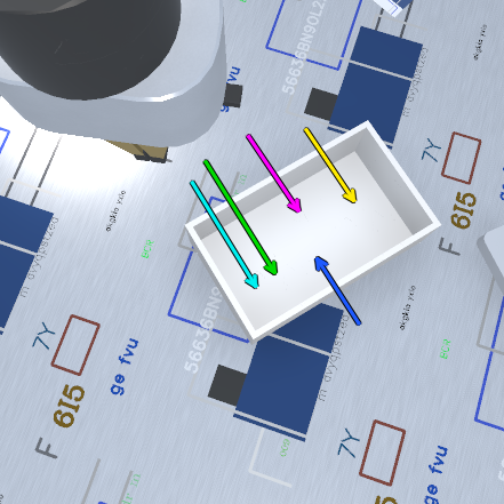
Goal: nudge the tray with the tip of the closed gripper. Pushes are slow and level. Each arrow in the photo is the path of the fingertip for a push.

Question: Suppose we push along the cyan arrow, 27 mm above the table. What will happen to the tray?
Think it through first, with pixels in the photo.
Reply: The push goes from [192, 182] to [255, 286].
In the photo, it goes mostly down.
The center of mass is at [308, 235].
The push's line passes left of the center of mass.
Pushing down, left of the center of mass, turns it counterclockwise.
Answer: It slides, and turns counterclockwise by about 35° (seen from above).
